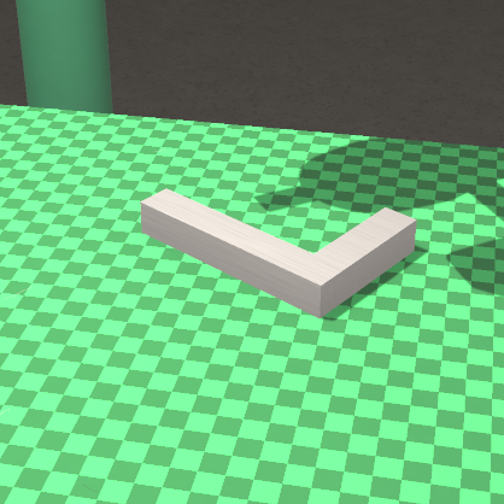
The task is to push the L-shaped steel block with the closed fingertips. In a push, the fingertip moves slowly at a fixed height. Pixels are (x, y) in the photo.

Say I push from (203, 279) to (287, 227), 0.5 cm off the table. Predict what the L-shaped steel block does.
It slides, and turns clockwise by about 40° (seen from above).
